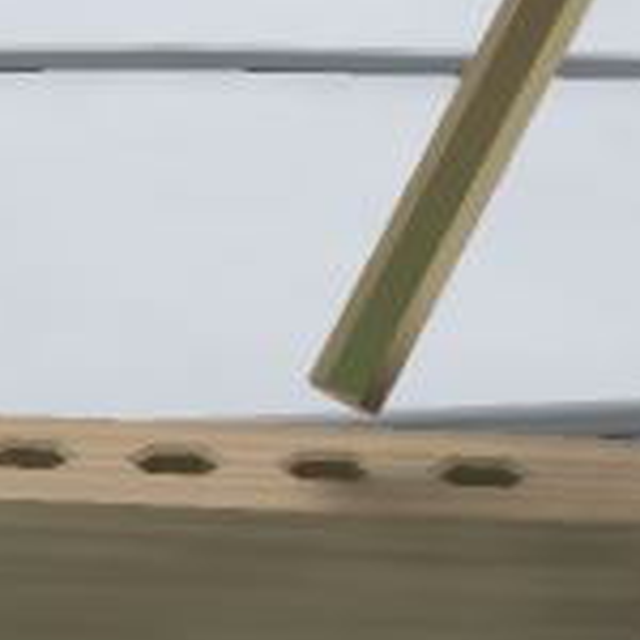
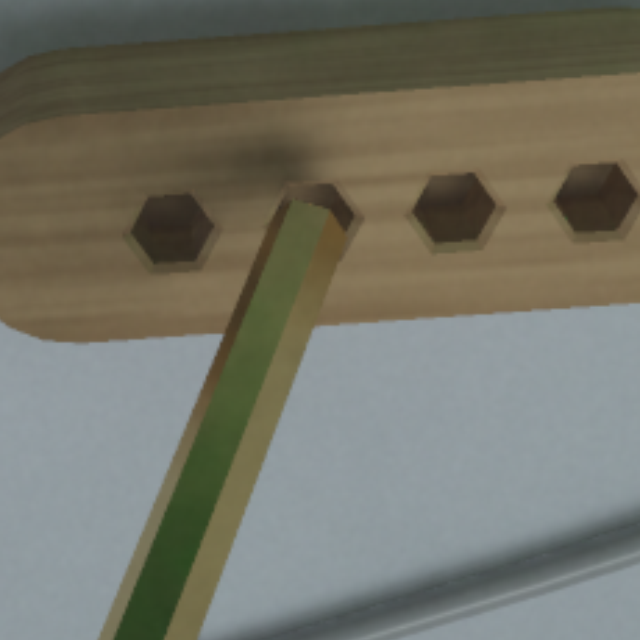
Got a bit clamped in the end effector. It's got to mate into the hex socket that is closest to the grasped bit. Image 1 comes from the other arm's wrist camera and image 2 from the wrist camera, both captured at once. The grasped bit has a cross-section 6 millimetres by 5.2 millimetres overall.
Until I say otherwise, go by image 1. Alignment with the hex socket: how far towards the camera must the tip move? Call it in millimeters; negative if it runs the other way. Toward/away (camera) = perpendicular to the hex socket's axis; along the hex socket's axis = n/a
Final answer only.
-3

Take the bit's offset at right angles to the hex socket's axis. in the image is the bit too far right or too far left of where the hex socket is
too far right

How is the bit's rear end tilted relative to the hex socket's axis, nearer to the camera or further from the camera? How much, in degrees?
further, 23°

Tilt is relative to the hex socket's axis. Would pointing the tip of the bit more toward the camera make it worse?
Yes

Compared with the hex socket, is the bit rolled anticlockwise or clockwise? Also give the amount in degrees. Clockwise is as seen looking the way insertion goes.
clockwise, 7°

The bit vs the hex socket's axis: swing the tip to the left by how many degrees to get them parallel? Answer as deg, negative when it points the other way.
-24

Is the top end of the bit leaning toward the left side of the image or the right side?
Right side

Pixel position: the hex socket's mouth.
(328, 465)

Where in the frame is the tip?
(341, 400)

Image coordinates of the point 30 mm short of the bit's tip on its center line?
(526, 40)

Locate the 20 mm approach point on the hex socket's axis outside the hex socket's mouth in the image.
(341, 209)

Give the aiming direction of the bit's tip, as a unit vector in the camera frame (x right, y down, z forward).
[-0.45, 0.89, 0.05]

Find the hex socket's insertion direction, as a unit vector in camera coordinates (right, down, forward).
[0.01, 0.92, 0.39]

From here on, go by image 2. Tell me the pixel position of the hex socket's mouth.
(313, 222)

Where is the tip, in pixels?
(311, 222)

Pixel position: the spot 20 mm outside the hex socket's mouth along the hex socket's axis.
(346, 349)

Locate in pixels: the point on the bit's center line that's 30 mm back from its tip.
(180, 555)

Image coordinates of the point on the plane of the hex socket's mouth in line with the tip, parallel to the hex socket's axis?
(302, 188)

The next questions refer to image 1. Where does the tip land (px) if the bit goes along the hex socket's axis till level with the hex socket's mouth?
(337, 478)

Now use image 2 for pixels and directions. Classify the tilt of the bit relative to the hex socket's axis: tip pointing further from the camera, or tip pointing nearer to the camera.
nearer

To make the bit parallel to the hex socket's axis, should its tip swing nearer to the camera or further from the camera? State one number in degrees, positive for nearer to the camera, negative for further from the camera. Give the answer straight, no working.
-19
